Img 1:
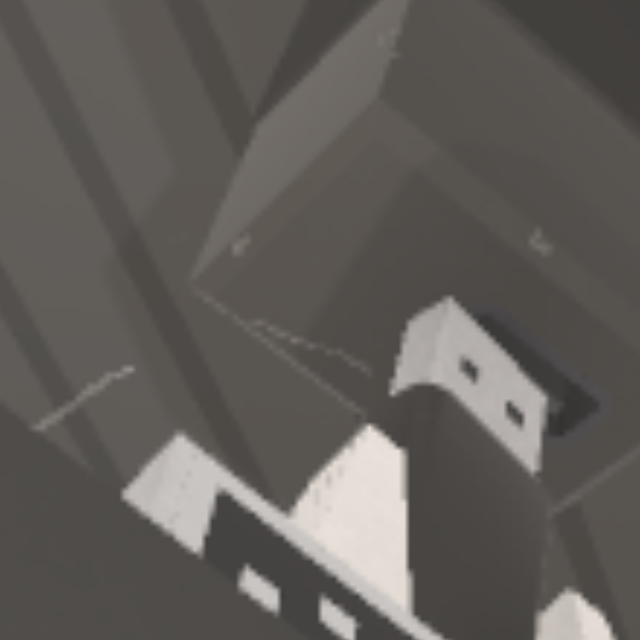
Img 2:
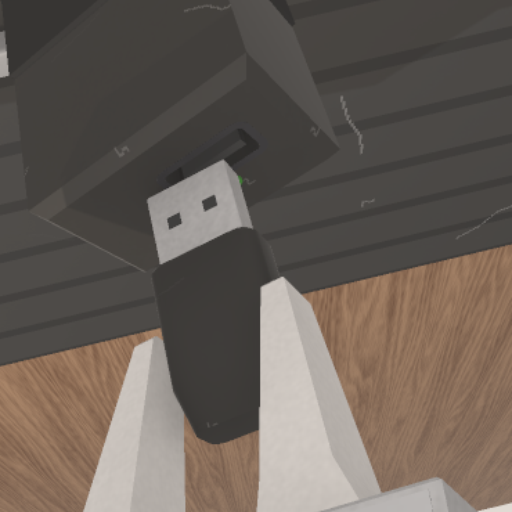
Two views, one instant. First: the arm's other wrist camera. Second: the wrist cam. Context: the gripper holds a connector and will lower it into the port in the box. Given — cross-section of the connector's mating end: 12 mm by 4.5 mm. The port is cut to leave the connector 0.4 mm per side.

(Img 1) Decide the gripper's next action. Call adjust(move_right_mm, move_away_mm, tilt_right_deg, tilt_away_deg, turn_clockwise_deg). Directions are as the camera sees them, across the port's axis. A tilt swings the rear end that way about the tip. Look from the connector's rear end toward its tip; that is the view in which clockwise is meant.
adjust(3.6, 2.0, 0, 0, -8)

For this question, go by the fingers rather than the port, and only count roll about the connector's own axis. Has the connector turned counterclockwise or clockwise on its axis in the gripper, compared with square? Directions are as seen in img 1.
clockwise
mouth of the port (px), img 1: (522, 376)
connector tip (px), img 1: (478, 359)
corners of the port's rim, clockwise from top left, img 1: (439, 347), (484, 310), (603, 405), (557, 439)
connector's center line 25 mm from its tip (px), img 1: (434, 587)
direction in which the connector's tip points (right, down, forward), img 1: [0.15, -0.65, 0.74]
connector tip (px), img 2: (192, 186)
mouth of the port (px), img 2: (212, 162)
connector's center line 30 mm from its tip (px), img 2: (241, 386)
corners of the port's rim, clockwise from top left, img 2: (162, 178), (239, 126), (262, 146), (186, 195)
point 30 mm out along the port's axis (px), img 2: (266, 361)
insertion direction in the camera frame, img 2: [-0.21, -0.84, 0.50]
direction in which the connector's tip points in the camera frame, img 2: [-0.21, -0.85, 0.49]
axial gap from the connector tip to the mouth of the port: 0.12 cm
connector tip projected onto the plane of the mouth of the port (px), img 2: (190, 180)
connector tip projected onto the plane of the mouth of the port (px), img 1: (479, 350)

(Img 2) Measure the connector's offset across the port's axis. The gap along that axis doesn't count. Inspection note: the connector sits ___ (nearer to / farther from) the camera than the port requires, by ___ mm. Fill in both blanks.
Farther from, 2.3 mm

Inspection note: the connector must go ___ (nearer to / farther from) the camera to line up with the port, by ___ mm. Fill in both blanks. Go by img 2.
Nearer to, 2.3 mm
